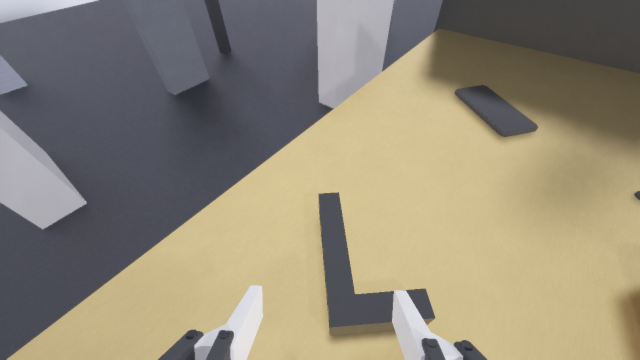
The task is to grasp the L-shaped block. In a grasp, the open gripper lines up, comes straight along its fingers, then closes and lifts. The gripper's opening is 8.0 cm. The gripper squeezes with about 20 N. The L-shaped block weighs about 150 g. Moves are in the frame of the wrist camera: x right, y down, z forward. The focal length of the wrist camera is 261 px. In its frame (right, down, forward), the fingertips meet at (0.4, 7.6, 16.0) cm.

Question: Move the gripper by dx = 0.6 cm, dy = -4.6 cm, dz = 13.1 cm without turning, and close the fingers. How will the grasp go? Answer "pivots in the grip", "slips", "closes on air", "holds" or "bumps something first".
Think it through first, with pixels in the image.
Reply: Open fingertips: (293, 206) and (365, 208)
Their height above the table: 4.1 cm
Way in: clear.
Between the pads: nothing. They close 0.2 cm to the side of it.
Answer: closes on air

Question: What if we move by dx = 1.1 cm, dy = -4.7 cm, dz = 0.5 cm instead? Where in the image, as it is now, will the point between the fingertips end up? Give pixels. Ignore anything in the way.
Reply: (344, 225)

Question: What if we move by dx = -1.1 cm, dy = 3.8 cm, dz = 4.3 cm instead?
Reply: (311, 326)

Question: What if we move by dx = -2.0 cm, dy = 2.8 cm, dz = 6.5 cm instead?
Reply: (301, 300)

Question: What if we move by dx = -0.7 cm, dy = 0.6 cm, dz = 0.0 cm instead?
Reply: (316, 313)
